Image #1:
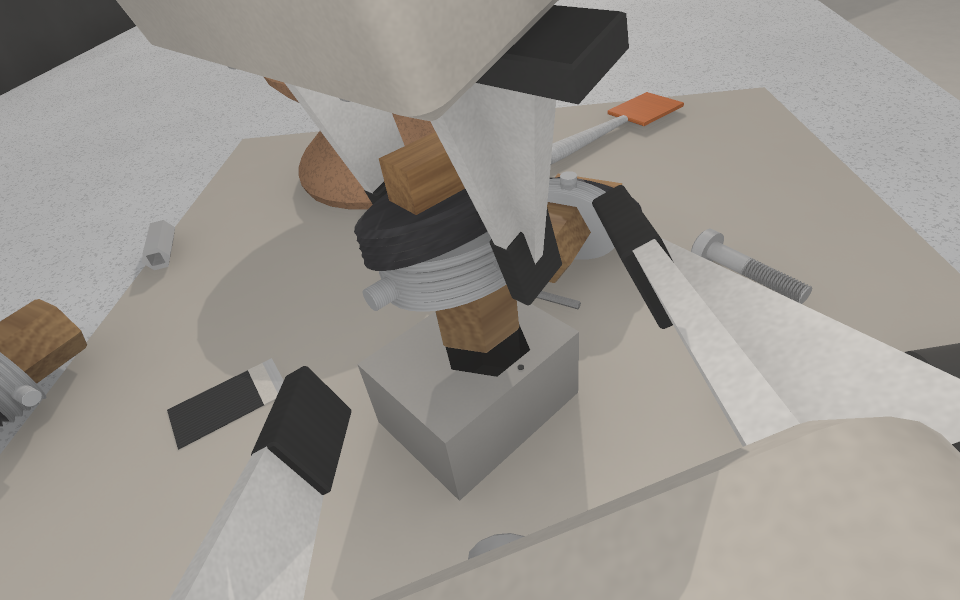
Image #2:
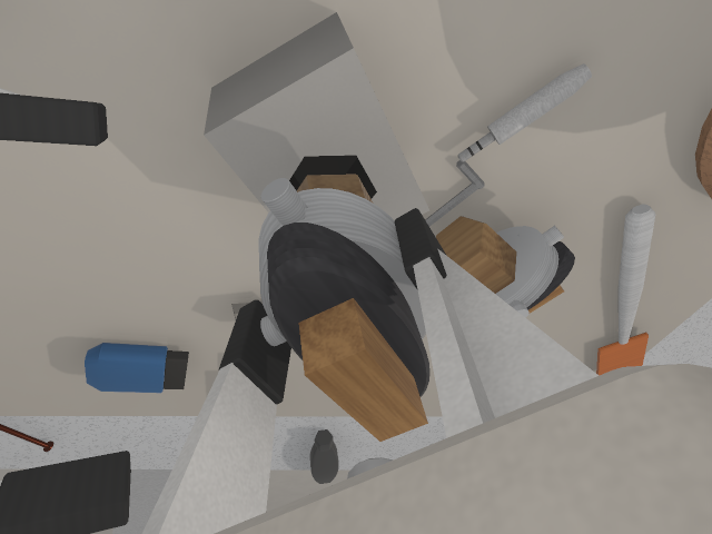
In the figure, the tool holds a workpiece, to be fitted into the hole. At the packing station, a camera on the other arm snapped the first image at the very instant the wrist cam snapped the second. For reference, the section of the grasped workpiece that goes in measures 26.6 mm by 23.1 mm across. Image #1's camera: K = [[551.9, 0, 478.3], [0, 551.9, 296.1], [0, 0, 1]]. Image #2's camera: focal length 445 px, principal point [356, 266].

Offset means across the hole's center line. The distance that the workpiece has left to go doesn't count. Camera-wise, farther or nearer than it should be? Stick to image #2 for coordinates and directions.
Nearer

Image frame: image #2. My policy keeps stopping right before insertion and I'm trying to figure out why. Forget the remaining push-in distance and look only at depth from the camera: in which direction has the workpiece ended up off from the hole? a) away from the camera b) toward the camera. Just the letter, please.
b

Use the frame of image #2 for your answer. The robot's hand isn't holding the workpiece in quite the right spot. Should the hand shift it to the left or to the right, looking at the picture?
It should shift it to the right.
